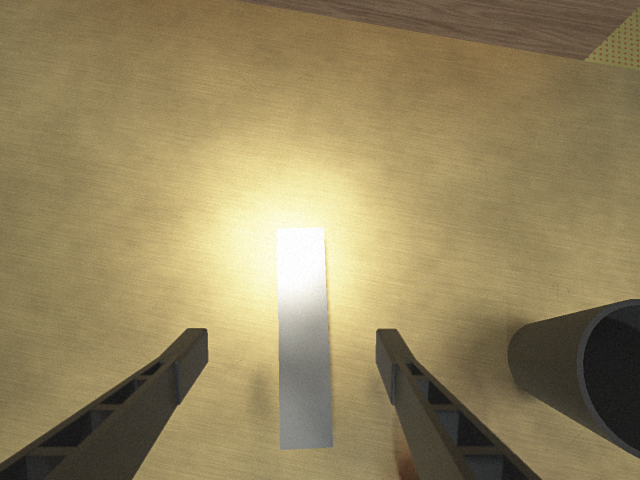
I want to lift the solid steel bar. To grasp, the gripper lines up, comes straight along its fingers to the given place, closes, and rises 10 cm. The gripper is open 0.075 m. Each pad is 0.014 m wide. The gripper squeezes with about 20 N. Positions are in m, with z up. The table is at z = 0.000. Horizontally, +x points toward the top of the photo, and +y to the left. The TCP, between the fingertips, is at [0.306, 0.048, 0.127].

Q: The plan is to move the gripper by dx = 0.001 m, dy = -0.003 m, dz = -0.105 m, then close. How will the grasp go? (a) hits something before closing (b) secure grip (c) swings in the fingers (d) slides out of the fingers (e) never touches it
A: b

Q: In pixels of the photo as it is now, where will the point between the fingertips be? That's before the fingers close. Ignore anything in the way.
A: [305, 335]

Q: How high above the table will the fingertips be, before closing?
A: 0.023 m

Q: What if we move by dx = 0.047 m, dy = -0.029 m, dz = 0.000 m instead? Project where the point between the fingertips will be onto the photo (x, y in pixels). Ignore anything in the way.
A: [355, 243]

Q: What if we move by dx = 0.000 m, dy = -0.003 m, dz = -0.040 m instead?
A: [302, 341]

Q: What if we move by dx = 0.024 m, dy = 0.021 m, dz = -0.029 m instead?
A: [257, 295]

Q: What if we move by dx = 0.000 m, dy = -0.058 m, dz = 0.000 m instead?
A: [420, 345]

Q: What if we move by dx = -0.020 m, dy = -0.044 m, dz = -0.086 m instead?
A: [363, 368]

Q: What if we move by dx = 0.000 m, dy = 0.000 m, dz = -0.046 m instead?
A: [297, 340]

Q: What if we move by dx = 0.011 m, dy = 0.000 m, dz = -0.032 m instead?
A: [296, 321]

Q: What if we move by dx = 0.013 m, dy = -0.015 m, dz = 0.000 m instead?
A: [325, 315]
